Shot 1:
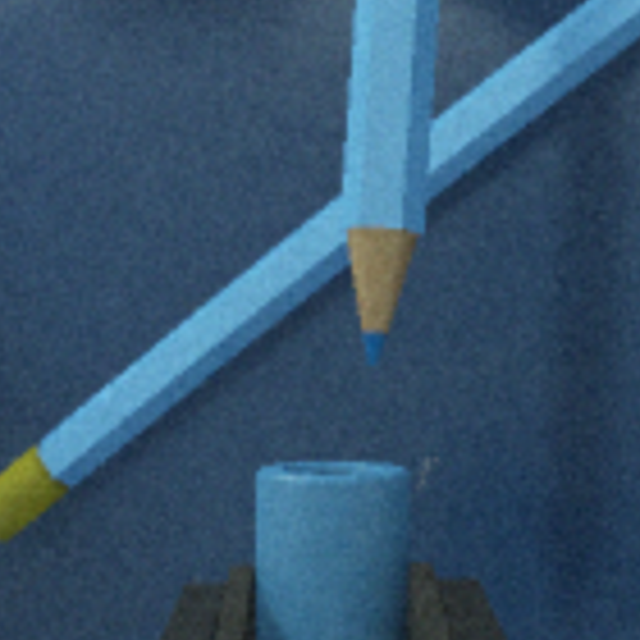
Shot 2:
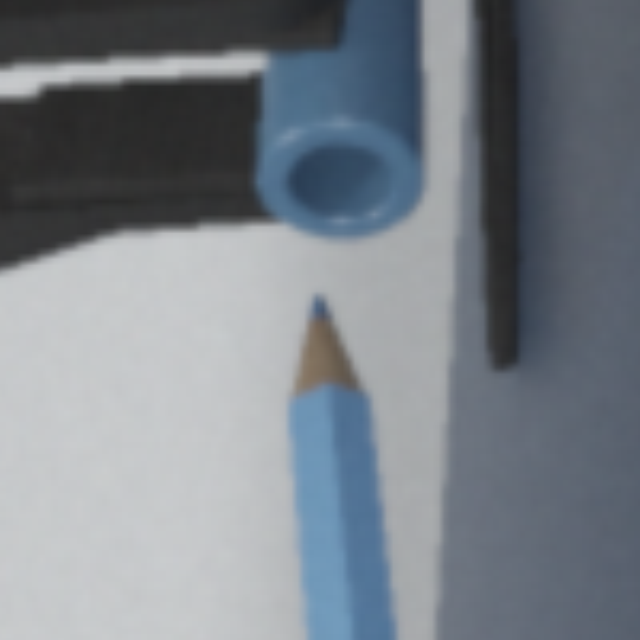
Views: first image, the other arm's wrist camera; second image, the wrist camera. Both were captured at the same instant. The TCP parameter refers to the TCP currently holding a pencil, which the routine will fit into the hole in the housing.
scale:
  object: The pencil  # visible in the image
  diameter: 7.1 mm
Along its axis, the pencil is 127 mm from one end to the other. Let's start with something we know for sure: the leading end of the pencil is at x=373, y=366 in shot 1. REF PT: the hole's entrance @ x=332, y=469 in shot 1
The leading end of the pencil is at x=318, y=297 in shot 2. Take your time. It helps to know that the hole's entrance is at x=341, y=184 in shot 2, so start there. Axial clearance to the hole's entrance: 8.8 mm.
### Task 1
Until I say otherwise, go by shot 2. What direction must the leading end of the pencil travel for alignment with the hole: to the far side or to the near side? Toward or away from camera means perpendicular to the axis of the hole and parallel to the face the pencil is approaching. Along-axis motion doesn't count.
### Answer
near side

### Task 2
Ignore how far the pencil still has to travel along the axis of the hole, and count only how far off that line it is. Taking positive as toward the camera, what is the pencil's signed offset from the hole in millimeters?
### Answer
-4 mm
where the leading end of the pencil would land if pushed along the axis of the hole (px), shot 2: x=320, y=217
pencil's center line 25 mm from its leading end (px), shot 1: x=392, y=74
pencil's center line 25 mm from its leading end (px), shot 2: x=344, y=567

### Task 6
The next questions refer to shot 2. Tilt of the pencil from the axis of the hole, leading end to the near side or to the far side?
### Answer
near side

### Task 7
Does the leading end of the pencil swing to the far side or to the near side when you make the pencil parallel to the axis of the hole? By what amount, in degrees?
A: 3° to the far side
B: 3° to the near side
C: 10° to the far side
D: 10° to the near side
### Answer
A

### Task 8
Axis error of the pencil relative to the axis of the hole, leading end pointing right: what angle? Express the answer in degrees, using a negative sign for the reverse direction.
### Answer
-5

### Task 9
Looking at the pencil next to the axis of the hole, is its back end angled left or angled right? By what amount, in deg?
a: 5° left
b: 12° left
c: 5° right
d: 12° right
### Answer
c
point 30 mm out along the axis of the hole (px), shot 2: x=336, y=481
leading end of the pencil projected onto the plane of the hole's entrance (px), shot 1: x=372, y=471
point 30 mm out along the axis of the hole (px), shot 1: x=332, y=116

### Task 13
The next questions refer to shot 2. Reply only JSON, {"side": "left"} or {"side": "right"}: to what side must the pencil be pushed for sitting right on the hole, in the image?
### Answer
{"side": "right"}

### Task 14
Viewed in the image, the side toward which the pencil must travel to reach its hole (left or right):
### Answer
Right

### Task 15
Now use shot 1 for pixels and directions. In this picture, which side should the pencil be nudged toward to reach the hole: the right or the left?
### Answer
It should be nudged toward the left.
